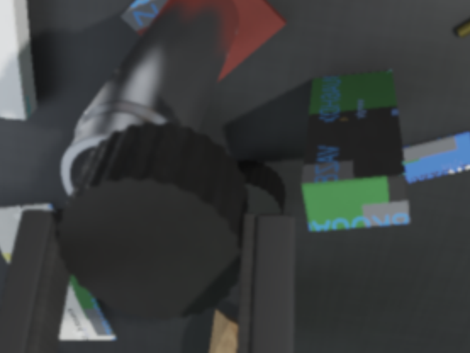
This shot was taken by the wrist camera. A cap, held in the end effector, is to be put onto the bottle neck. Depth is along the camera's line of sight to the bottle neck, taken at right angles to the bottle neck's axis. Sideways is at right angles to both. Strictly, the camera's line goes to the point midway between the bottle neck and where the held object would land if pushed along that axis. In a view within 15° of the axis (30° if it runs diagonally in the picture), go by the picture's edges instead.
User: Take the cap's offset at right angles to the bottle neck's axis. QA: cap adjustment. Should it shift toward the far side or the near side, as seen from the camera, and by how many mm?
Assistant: Far side, 18.4 mm

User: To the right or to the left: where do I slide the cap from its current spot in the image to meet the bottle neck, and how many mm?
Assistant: To the left, 10.7 mm

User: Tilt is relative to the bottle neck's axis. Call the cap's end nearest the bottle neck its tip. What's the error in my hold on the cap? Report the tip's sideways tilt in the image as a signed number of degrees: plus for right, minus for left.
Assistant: -4°
